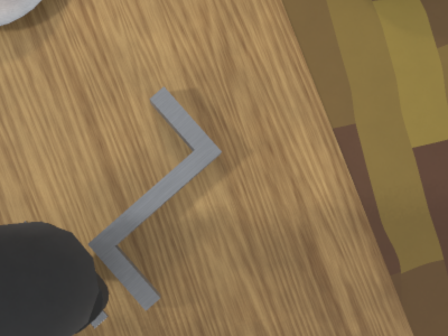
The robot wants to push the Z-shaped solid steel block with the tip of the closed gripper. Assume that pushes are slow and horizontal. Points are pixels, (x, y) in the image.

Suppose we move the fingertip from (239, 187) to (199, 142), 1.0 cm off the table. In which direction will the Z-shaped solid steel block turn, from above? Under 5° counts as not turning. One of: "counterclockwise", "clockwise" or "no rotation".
counterclockwise
